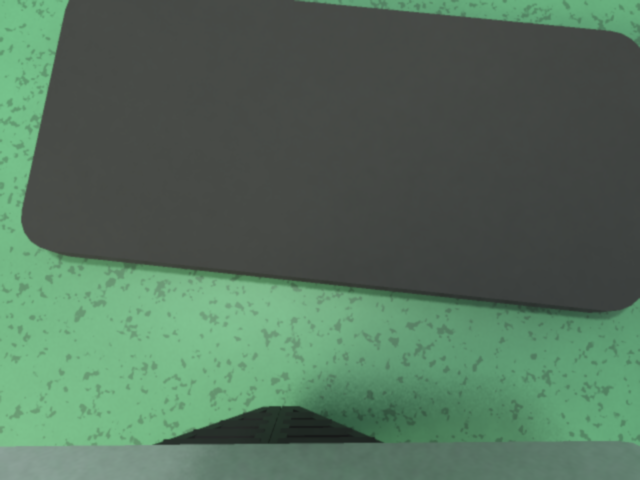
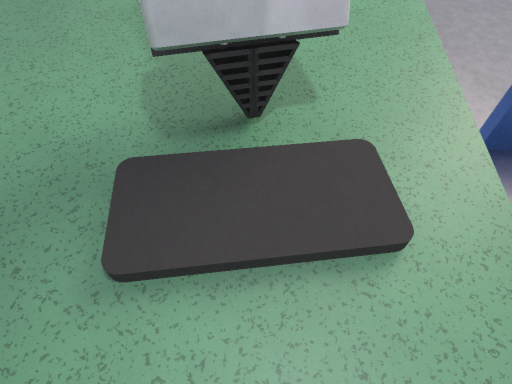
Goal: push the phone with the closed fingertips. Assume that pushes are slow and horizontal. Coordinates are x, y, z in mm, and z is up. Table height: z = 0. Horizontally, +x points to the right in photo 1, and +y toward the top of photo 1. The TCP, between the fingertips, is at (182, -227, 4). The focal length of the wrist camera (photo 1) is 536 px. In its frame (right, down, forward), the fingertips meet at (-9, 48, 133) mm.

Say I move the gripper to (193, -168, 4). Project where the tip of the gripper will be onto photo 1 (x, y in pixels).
(325, 203)

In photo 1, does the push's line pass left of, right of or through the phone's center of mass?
Through it

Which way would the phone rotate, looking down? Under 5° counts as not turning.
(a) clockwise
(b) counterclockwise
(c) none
c
